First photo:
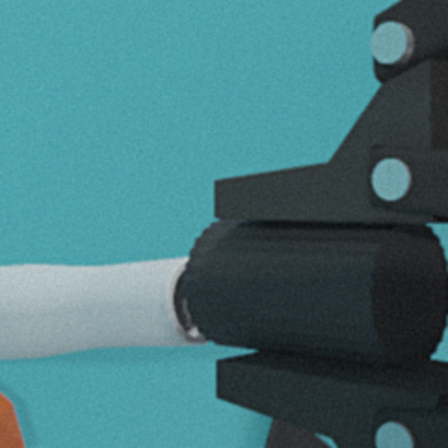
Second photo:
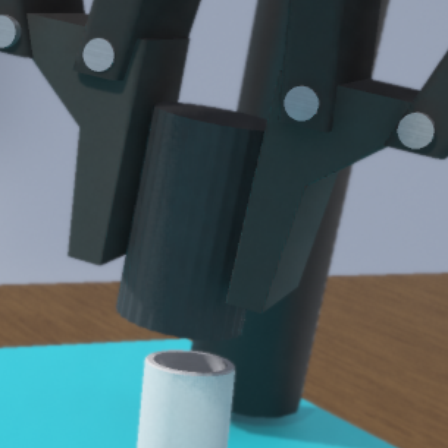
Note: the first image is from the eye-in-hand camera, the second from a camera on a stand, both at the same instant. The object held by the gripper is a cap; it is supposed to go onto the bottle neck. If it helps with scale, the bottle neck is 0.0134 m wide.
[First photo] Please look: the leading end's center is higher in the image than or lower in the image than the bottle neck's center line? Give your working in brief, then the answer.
Leading end at [228, 281], bottle neck at [198, 300]
Gap along the axis ≈ 6.0 mm
Pushed straight on, it lands at [198, 283]
Its miss has a component of 16.7 px up in the image
Scale that way ≈ 6.64 px/mm
Offset = 16.7 / 6.64 = 2.5 mm
Answer: higher

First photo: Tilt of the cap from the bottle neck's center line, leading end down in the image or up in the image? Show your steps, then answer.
Leading end at [228, 281]
30 mm back along its center line: [407, 292]
If it were straight, that would be at [407, 267]
The difference has a component of 25.4 px down in the image
At about 8.05 px/mm, that's 25.4 / 8.05 = 3.2 mm
Its tail end leans asin(3.2 / 30) = 6° that way, so its leading end points up in the image
Answer: up
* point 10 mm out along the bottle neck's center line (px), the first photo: [249, 297]
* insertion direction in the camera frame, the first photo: [-0.70, 0.14, 0.70]
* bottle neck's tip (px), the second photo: [190, 361]
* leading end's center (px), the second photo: [178, 319]
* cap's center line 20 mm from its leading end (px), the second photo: [204, 188]
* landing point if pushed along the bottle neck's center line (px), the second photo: [175, 358]
